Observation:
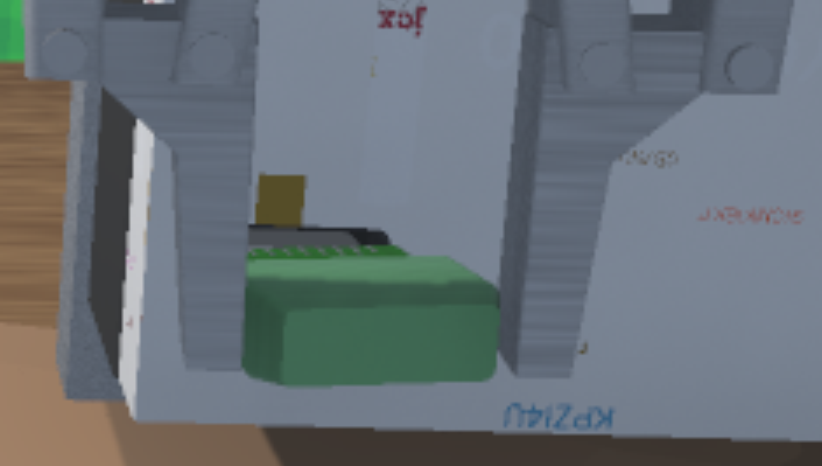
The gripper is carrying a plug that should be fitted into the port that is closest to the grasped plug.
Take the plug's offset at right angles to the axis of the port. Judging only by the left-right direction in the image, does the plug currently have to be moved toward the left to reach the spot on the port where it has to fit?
No
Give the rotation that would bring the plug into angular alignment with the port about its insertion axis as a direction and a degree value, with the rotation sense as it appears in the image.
clockwise 2 deg
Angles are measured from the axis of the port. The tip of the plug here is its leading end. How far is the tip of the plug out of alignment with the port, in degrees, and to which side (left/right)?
6 degrees, left
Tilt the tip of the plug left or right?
Right
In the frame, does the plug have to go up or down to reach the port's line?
It has to go down in the frame.
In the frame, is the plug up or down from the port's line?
It's up from the line in the frame.
